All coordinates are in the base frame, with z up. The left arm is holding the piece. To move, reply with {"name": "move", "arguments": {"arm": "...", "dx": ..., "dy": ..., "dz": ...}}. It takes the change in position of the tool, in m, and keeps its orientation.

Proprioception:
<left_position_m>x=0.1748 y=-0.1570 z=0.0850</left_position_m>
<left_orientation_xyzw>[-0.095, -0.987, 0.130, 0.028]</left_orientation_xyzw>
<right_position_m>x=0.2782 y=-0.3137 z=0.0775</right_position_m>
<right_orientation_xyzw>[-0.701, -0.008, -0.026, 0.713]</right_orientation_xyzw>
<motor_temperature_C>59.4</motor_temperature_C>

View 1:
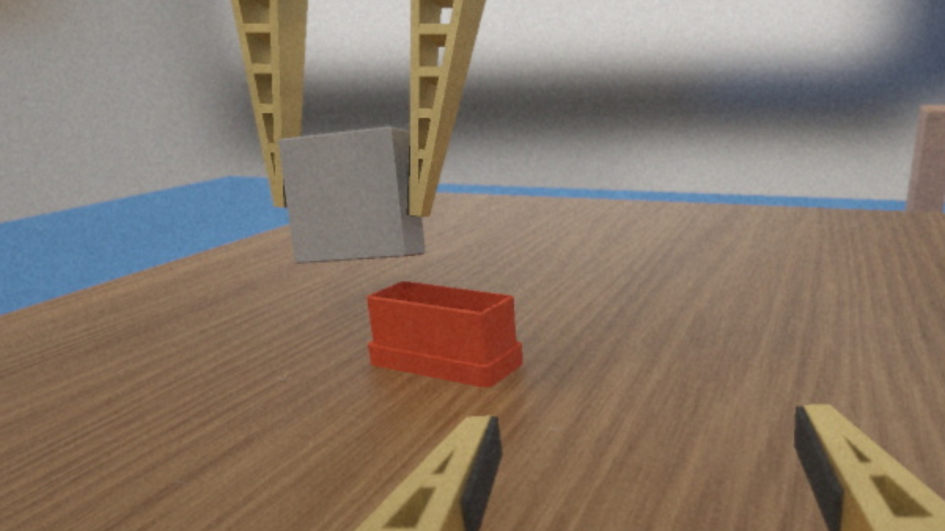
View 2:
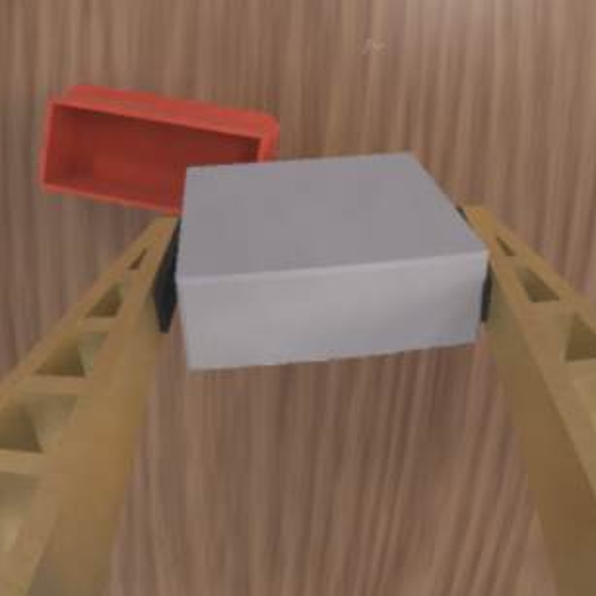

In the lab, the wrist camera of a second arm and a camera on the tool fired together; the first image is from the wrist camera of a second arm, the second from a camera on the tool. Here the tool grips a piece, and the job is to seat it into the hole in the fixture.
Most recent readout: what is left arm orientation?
[-0.095, -0.987, 0.130, 0.028]
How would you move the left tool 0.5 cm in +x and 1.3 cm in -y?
{"name": "move", "arguments": {"arm": "left", "dx": 0.0050, "dy": -0.0130, "dz": 0.0000}}
